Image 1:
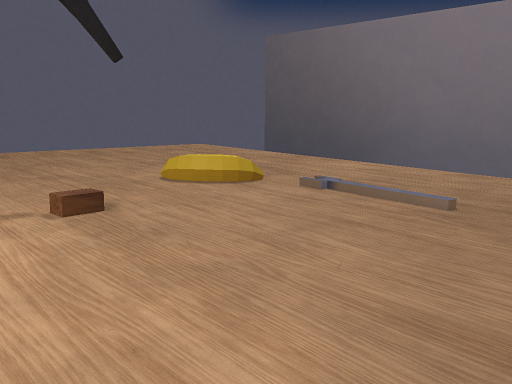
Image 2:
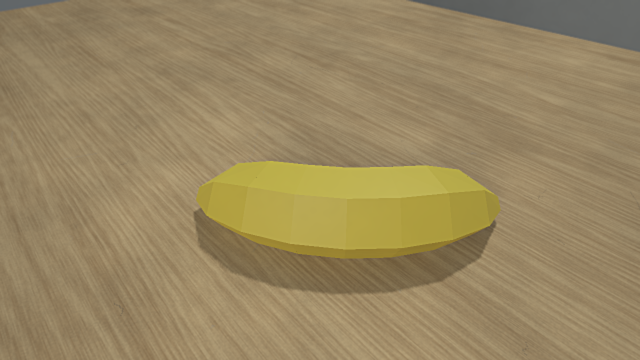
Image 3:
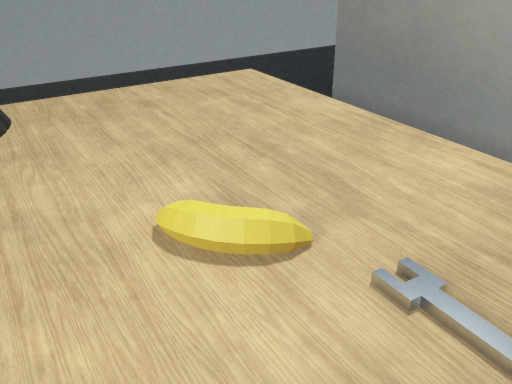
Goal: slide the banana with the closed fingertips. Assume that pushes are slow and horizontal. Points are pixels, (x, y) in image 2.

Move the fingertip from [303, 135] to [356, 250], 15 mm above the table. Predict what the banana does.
It slides, and turns counterclockwise by about 45° (seen from above).
